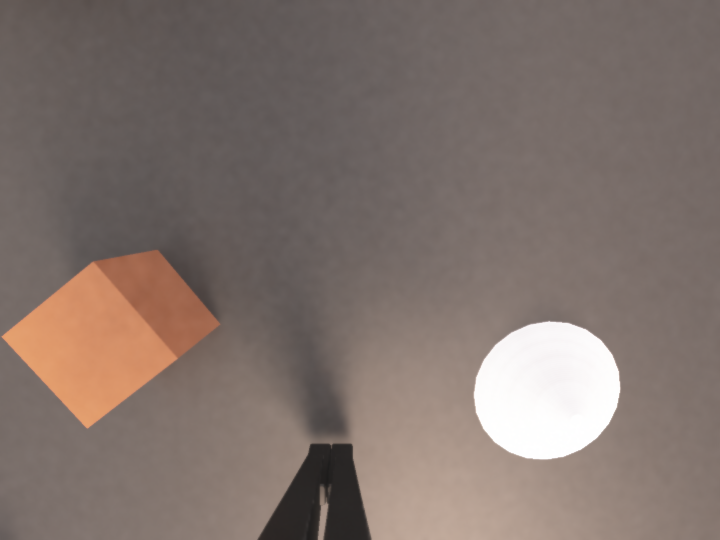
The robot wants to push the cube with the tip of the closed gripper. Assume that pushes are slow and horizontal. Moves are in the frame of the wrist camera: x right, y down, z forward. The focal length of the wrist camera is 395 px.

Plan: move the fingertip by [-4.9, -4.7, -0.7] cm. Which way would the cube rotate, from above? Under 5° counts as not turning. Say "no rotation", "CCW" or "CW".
CCW
